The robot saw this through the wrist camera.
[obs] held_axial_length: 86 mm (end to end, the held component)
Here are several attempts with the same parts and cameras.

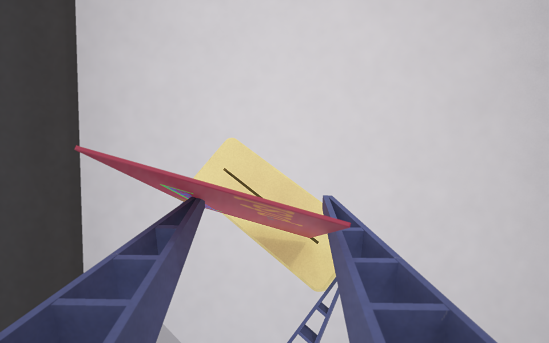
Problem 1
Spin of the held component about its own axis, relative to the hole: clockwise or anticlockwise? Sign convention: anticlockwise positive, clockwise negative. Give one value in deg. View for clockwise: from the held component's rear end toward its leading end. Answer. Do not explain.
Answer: 23

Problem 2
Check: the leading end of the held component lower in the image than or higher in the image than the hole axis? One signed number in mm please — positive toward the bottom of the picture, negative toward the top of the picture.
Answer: 7.8
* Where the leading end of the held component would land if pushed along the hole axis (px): [250, 222]

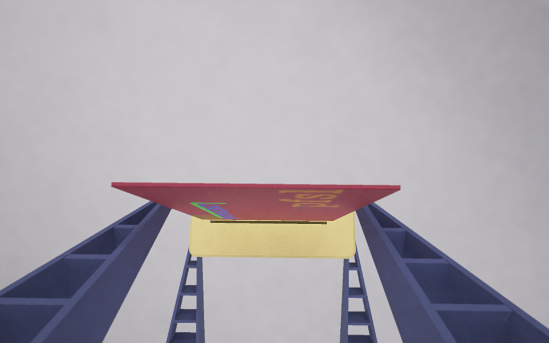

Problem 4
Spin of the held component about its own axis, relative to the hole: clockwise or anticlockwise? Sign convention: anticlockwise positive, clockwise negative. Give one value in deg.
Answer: 0

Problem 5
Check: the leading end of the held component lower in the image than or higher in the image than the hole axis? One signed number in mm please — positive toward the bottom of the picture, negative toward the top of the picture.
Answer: 0.0
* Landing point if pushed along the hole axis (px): [268, 222]

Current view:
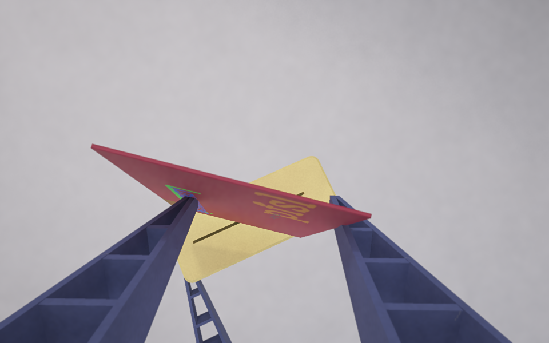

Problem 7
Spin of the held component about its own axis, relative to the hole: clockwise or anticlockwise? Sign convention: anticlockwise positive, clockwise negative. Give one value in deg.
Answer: -38

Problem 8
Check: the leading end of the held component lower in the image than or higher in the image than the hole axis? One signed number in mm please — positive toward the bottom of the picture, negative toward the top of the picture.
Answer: 2.7
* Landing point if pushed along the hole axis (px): [240, 223]

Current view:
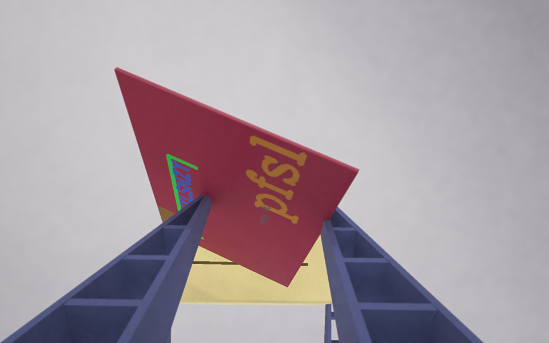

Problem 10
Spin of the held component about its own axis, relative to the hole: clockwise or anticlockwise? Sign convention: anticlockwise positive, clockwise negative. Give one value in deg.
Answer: -24

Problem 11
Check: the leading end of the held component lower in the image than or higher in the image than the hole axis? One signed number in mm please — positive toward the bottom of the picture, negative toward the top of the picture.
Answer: -0.4
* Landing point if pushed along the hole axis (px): [227, 262]

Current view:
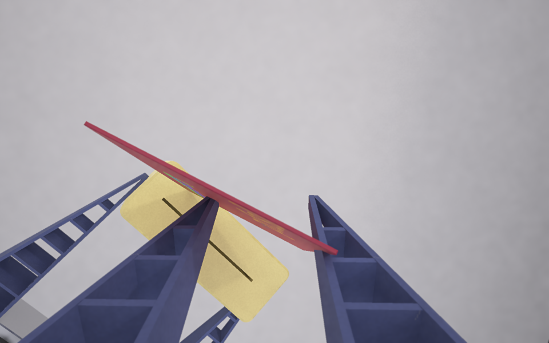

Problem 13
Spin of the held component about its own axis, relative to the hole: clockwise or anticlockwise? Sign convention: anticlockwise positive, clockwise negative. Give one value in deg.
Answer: 16

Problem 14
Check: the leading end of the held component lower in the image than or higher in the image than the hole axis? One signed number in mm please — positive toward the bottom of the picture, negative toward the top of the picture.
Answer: -10.8
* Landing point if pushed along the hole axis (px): [239, 215]

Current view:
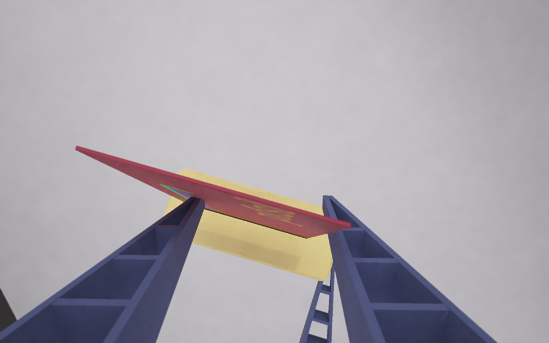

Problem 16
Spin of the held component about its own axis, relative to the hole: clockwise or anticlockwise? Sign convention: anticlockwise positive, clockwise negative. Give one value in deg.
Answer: 0

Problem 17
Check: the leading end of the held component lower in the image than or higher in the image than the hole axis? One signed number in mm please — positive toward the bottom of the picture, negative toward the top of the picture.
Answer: 0.0
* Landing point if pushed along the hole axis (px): [247, 220]

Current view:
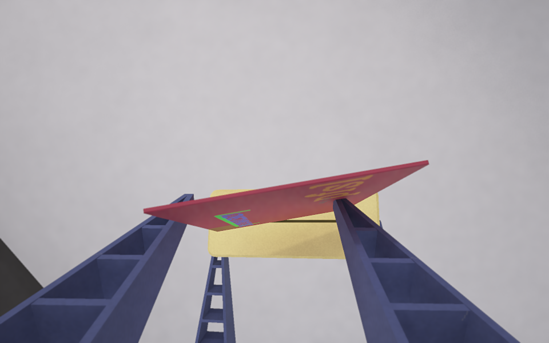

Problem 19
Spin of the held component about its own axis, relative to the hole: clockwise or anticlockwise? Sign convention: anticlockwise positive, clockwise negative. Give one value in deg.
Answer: 10

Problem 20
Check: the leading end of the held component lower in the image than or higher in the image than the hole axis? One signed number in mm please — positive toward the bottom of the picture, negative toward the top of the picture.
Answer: 0.0
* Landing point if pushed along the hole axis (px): [286, 221]
